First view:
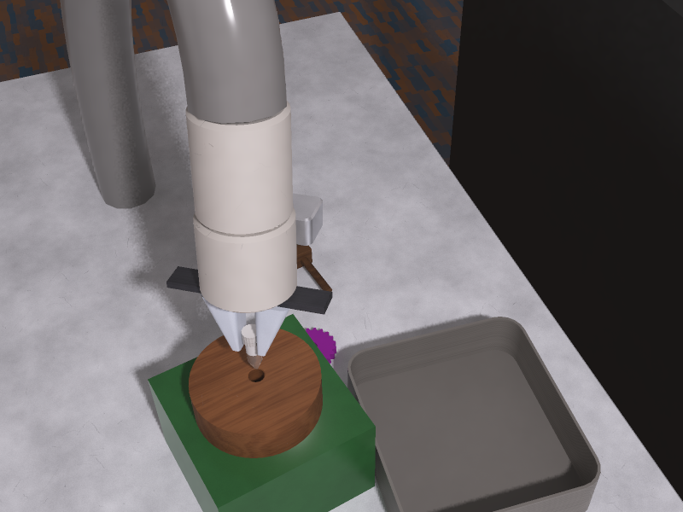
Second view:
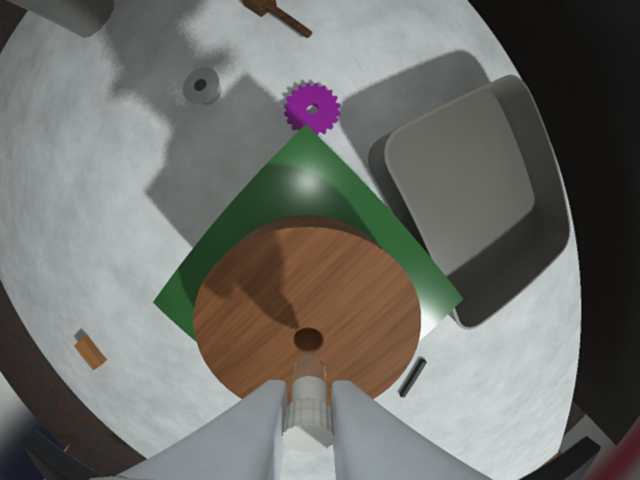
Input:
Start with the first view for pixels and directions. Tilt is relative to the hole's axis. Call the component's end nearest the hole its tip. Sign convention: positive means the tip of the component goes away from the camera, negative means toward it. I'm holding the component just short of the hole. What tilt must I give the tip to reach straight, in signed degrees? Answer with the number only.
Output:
2

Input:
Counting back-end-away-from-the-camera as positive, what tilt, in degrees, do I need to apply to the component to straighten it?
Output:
-2 degrees

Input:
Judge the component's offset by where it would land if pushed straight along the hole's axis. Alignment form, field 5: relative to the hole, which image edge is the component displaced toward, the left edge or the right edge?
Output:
Right edge
